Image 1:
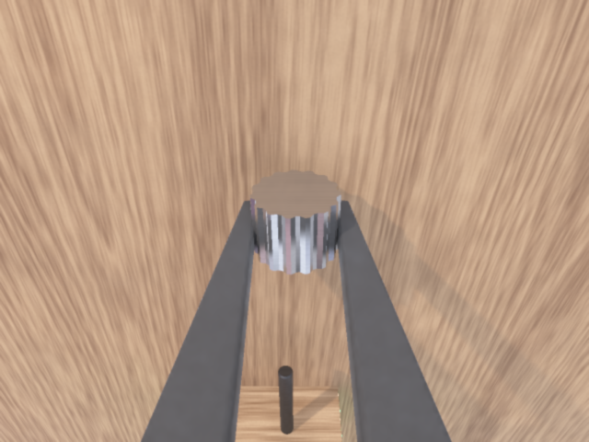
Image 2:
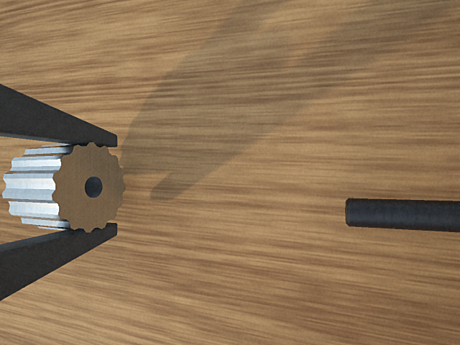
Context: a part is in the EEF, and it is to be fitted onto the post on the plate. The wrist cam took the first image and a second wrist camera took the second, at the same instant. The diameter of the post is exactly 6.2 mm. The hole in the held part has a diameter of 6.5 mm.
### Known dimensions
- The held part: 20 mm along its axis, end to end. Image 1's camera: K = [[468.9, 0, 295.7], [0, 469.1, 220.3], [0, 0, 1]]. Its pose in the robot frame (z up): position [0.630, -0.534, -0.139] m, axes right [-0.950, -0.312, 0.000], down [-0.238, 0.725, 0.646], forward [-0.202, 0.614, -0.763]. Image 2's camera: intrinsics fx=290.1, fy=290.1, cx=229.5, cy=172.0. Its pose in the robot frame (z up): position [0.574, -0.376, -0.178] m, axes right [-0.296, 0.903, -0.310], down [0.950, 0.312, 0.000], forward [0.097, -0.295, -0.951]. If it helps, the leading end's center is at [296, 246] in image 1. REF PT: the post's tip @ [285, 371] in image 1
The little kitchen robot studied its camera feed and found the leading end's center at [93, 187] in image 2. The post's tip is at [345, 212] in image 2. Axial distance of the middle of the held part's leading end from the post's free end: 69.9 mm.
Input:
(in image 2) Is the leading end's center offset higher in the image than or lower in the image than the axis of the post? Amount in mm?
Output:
higher, 4.4 mm

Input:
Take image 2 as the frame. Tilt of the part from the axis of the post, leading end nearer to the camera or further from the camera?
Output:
nearer

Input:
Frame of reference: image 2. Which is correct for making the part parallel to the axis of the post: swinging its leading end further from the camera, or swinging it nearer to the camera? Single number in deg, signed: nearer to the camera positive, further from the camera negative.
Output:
-4.4
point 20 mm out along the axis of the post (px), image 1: [284, 342]
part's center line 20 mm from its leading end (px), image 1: [295, 193]
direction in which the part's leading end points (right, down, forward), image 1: [0.01, 0.81, 0.59]
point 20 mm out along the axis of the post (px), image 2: [256, 208]
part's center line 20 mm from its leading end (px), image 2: [47, 186]
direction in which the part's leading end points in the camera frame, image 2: [0.92, -0.01, -0.38]
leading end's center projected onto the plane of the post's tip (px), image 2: [345, 191]
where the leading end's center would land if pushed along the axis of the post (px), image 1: [296, 369]

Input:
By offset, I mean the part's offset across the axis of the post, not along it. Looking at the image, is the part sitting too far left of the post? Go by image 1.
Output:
No
